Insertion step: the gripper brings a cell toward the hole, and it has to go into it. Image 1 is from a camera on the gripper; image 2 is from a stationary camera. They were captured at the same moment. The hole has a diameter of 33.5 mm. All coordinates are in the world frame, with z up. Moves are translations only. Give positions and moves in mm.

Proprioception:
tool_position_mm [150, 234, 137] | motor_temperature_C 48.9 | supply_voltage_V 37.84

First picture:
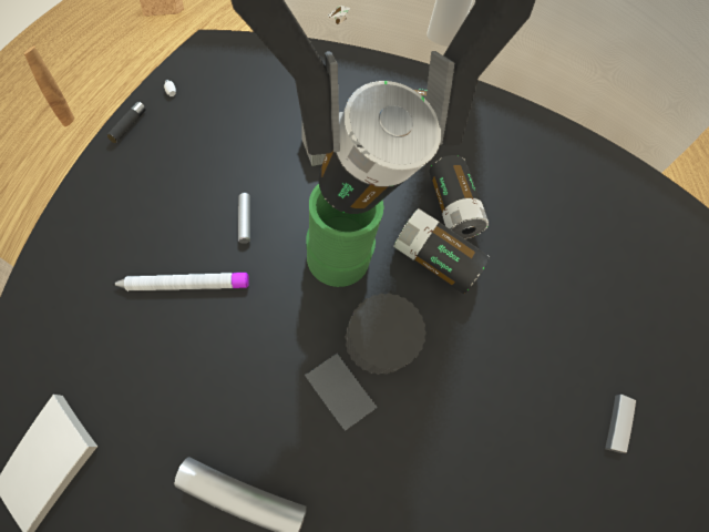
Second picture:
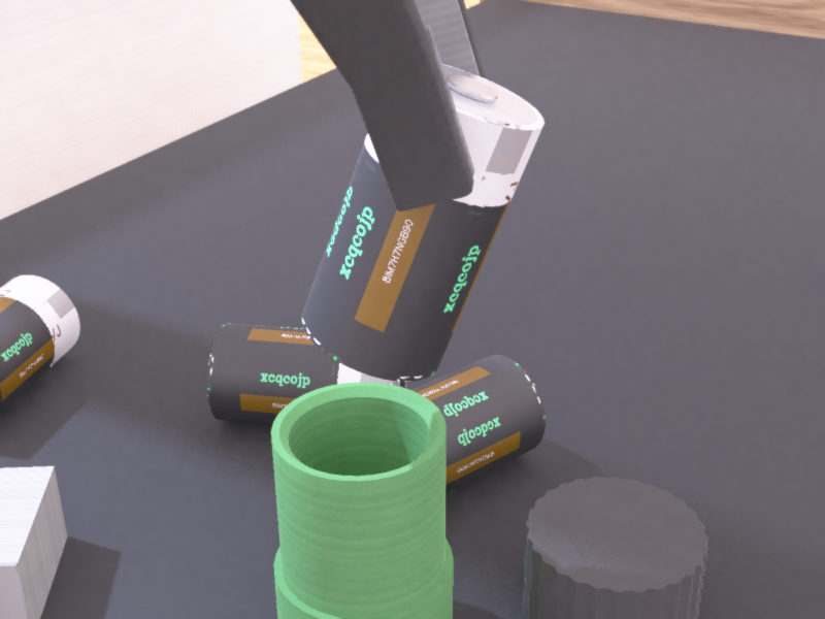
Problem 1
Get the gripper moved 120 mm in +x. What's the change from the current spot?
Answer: [120, 0, 0]
